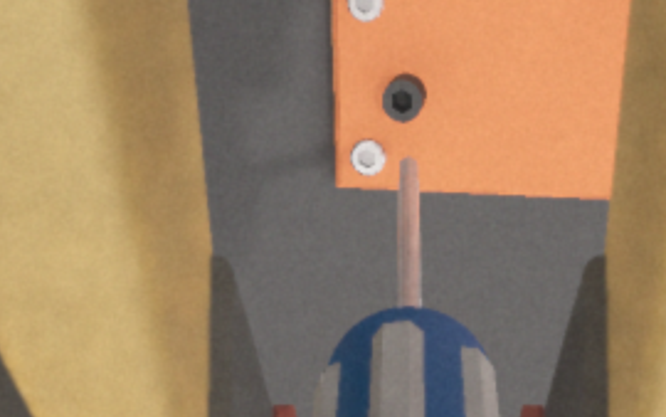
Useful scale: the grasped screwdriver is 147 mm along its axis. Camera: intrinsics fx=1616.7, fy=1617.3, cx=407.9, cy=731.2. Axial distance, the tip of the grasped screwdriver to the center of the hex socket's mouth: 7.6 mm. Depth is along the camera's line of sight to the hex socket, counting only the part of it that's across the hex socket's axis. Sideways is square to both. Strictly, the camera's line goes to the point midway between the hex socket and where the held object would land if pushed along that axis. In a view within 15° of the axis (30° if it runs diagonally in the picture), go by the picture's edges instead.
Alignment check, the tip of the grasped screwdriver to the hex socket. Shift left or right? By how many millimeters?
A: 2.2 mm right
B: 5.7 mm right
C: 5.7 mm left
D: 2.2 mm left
C

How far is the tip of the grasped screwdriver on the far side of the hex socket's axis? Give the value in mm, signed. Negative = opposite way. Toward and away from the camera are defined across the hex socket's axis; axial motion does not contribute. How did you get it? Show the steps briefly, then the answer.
Tip at (408, 165), hex socket at (401, 101)
Gap along the axis ≈ 7.6 mm
Pushed straight in, it lands at (416, 151)
Its miss has a component of 34.4 px away from the camera
Scale that way ≈ 6.42 px/mm
Offset = 34.4 / 6.42 = 5.4 mm
Final answer: +5.4

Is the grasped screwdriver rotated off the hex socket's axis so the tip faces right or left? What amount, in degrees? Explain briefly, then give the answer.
Tip at (408, 165)
50 mm back along its center line: (408, 276)
If it were straight, that would be at (350, 274)
The difference has a component of 51.2 px right
At about 7.87 px/mm, that's 51.2 / 7.87 = 6.5 mm
Its back end leans asin(6.5 / 50) = 7° that way, so its tip points left
Final answer: left, 7 degrees

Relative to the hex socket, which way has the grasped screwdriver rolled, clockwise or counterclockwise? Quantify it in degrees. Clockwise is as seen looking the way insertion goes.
Unclear from this view: probably between 15 degrees clockwise and 15 degrees counterclockwise. I'd look again from closer, or from another side.
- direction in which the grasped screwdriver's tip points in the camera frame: [0.00, -0.57, 0.82]
